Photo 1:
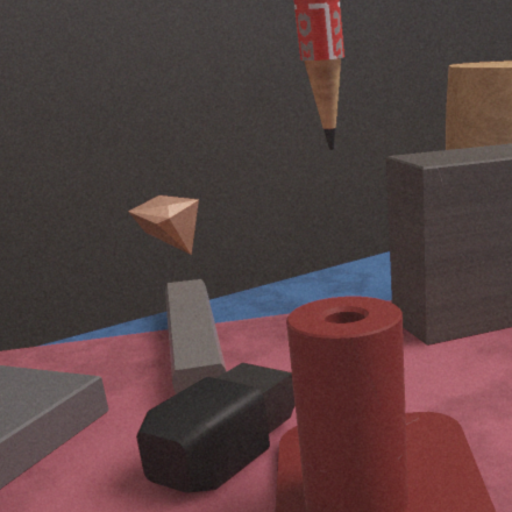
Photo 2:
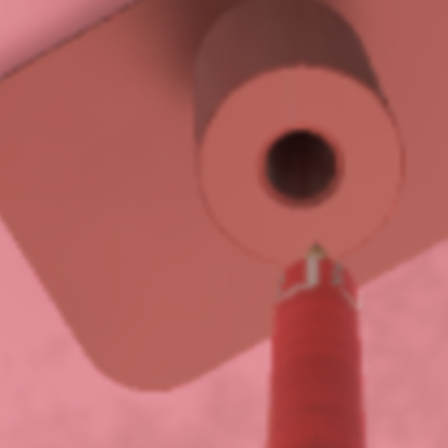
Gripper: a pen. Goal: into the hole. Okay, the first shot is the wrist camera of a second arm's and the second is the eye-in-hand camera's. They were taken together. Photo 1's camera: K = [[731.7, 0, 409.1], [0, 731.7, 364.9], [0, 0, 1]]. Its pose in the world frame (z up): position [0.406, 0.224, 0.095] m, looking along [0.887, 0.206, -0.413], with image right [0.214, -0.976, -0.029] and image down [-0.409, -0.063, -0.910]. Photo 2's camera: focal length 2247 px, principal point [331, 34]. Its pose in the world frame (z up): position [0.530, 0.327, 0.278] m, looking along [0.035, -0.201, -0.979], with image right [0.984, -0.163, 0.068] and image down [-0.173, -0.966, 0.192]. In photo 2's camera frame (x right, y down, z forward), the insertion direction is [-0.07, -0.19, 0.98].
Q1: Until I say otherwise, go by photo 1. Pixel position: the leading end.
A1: [331, 149]

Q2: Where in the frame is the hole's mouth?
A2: [344, 314]

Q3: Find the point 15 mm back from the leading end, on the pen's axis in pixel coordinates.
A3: [322, 57]

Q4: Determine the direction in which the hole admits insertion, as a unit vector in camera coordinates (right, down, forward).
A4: [0.03, 0.91, 0.41]

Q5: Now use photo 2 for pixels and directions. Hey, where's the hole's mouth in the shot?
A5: [300, 166]

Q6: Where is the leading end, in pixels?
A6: [316, 247]

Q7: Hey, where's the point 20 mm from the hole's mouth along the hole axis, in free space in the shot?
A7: [312, 217]

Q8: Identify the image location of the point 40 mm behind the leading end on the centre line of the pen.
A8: [316, 398]

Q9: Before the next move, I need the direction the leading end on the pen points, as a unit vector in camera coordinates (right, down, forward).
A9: [-0.01, -0.19, 0.98]

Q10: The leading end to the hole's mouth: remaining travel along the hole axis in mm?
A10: 30.9 mm

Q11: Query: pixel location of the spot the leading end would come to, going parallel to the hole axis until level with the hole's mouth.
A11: [298, 165]

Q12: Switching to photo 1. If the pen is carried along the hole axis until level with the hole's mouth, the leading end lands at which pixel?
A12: [343, 314]

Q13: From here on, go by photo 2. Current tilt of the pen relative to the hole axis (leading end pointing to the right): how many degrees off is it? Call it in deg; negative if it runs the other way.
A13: 4

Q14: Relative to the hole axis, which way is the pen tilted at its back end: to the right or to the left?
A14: left

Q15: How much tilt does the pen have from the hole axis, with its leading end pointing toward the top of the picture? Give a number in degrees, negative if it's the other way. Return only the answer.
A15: 0

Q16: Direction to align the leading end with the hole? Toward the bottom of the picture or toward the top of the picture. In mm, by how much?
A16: down, 0.1 mm
